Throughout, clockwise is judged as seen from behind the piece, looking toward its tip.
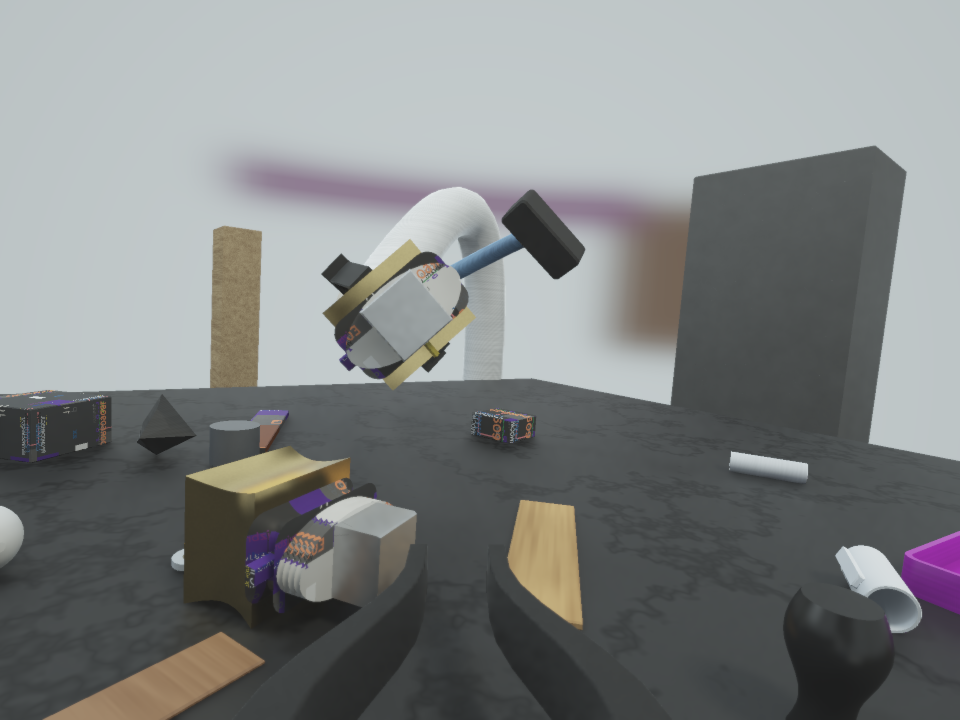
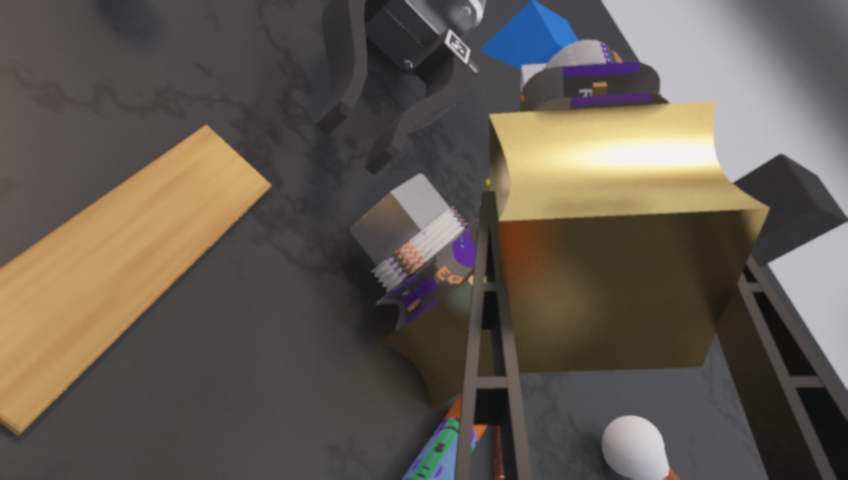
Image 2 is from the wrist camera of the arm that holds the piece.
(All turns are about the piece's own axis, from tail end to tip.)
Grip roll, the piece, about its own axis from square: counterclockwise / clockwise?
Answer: counterclockwise

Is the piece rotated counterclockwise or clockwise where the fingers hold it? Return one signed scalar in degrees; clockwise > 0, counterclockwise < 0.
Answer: -6
